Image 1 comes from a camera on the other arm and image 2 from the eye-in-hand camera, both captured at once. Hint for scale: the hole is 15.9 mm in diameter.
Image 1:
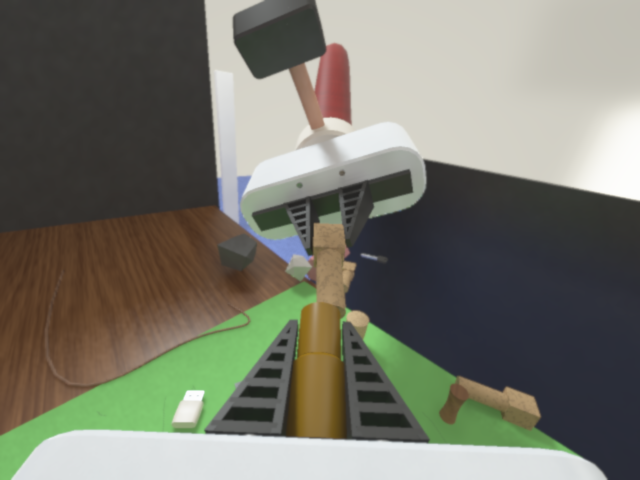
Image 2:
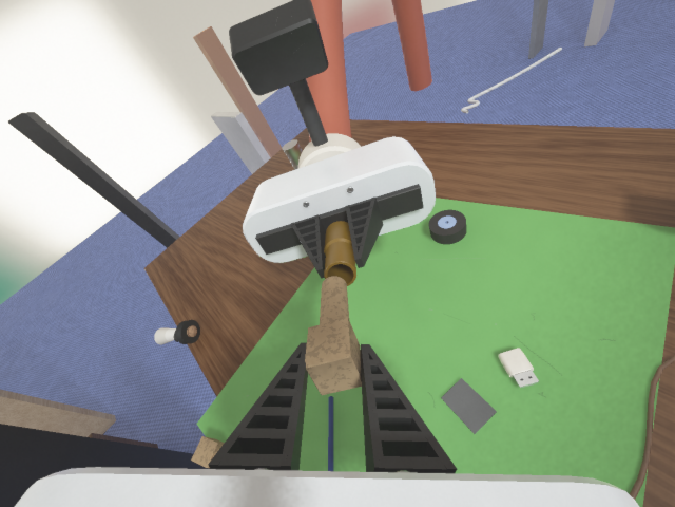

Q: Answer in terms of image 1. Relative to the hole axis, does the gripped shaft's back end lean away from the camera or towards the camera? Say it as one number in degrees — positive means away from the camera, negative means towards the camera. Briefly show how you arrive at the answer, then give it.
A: Tip at (331, 313)
50 mm back along its center line: (328, 246)
If it were straight, that would be at (331, 247)
The difference has a component of 1.5 px towards the camera
At about 1.12 px/mm, that's 1.5 / 1.12 = 1.3 mm
Its back end leans asin(1.3 / 50) = 1° that way, so its tip points away from the camera
Answer: -1
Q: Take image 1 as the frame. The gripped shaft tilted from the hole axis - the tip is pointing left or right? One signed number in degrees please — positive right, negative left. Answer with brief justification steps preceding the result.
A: Tip at (331, 313)
50 mm back along its center line: (328, 246)
If it were straight, that would be at (331, 247)
The difference has a component of 2.7 px left
At about 1.52 px/mm, that's 2.7 / 1.52 = 1.8 mm
Its back end leans asin(1.8 / 50) = 2° that way, so its tip points right
Answer: 2
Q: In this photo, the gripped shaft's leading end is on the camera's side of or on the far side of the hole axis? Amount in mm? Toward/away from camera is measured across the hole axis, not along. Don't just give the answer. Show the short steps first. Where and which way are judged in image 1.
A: Image 1: tip at (331, 313), hole at (320, 313)
Image 2: tip at (334, 286), hole at (340, 275)
Let g be the gap along the axis, d the offset away from image 1's camera, and s the offset to the right in image 1
s ≈ 5.4 mm
In image 1 it looks 0.1 mm out along the axis: 0.84 g - 0.55 d + 0.01 s = 0.1
In image 2 it looks 6.9 mm out along the axis: 0.59 g + 0.78 d + 0.24 s = 6.9
Solving: g = 3.2 mm, d = 4.8 mm
Answer: far side, 4.8 mm
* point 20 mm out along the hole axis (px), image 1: (321, 281)
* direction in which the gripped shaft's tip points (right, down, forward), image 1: [0.00, 0.68, -0.74]
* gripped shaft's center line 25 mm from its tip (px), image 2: (334, 315)
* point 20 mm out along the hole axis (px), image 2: (340, 297)
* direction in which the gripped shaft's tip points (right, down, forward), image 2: [-0.02, -0.49, 0.87]
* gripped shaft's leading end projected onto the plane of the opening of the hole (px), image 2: (334, 283)
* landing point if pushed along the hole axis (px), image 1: (331, 318)
